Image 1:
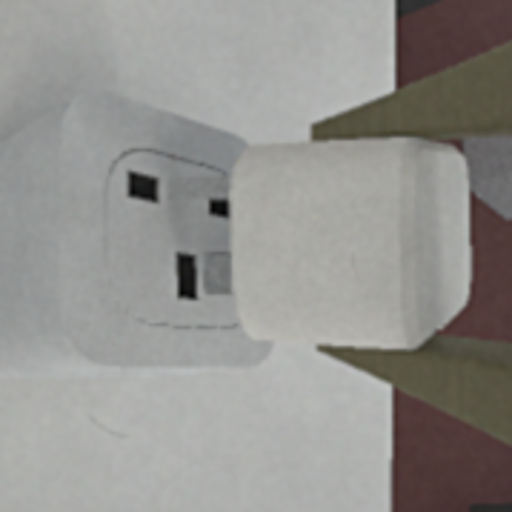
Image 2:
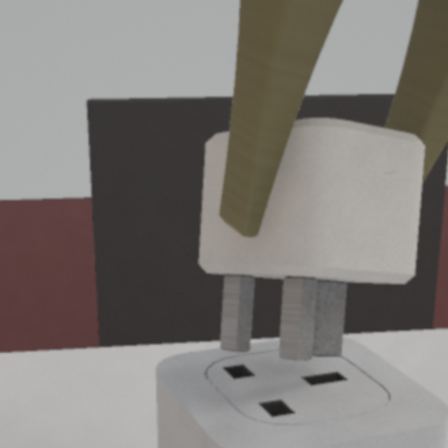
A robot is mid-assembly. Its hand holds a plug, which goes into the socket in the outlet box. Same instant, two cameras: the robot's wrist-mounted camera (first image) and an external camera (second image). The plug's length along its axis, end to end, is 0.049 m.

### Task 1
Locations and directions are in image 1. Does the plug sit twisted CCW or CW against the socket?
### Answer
It sits twisted 13° CCW.
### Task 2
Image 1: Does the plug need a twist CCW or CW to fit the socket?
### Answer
It needs a 13° twist CW.
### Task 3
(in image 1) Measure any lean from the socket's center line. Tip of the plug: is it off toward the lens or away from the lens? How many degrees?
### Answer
Toward the lens, 12°
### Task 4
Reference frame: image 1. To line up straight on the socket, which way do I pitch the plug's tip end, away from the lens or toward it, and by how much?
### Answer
Away from the lens, 12°
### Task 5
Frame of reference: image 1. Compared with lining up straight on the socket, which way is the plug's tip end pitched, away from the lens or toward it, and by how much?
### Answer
Toward the lens, 12°
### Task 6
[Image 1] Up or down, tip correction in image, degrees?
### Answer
Down 14°
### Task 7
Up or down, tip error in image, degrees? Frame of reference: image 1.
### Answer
Up 14°
